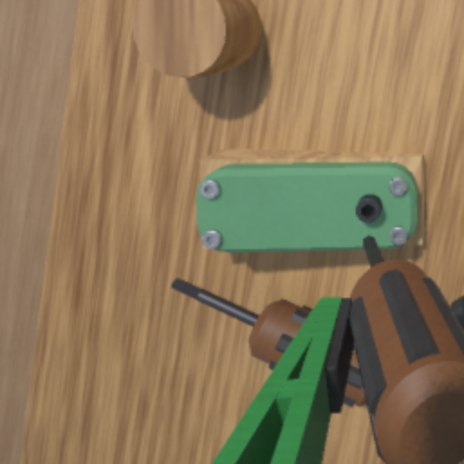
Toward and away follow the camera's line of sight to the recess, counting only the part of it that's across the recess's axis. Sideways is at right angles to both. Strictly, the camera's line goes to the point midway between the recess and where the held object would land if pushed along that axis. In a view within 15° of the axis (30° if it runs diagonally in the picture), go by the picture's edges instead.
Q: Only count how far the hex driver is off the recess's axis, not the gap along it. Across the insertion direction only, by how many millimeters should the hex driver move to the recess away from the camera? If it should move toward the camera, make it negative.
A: -5 mm
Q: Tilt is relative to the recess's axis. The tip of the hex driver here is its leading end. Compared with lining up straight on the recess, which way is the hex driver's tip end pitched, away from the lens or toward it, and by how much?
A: Away from the lens, 6°
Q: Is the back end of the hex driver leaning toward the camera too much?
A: Yes
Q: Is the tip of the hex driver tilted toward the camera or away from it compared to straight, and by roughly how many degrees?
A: Away from the camera, 6°
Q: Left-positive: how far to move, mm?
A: 3 mm
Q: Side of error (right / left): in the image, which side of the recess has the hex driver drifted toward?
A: Right
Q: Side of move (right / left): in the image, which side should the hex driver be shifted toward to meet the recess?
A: Left
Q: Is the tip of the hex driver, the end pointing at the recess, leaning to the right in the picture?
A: No
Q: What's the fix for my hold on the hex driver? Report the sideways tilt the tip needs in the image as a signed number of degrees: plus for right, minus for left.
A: 15°
